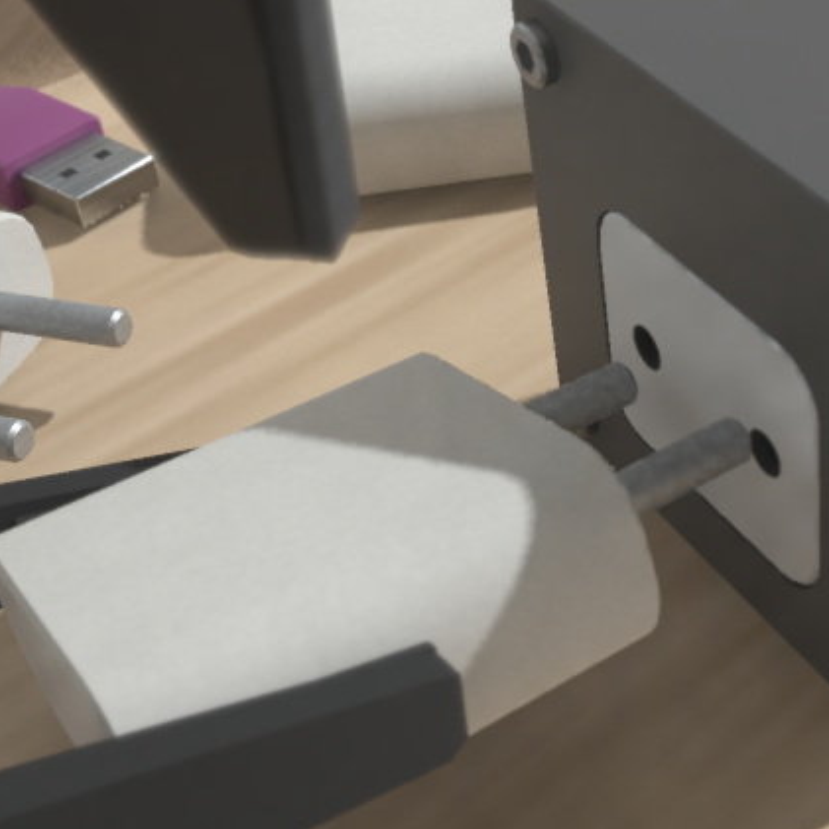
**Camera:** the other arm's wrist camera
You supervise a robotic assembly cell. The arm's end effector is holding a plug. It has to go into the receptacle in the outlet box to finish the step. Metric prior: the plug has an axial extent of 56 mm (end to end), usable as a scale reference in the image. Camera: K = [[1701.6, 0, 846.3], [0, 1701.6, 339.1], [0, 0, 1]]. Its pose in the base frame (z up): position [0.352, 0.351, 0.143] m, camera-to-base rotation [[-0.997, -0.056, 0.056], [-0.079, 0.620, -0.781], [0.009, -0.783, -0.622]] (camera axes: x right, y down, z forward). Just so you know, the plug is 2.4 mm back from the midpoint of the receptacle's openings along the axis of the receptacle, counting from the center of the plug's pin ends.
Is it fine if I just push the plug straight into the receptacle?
Not yet. Turn the plug 16 deg clockwise, as seen from its tail end. Then guide it straight in.
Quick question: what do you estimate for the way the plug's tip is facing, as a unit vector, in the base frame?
[-0.72, -0.70, -0.01]
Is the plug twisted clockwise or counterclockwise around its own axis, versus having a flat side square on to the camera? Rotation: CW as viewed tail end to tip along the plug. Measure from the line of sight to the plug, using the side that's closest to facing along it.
clockwise
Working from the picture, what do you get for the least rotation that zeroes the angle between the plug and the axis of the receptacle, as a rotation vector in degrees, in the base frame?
[0, 0, -1]
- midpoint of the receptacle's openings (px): (703,398)
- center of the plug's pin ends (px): (681,407)
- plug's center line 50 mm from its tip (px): (146,672)
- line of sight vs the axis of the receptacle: 66 deg
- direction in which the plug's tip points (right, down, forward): [0.77, -0.39, 0.51]
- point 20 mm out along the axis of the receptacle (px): (513,490)
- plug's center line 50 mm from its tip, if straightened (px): (143,667)
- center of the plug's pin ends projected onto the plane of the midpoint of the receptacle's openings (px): (703,397)
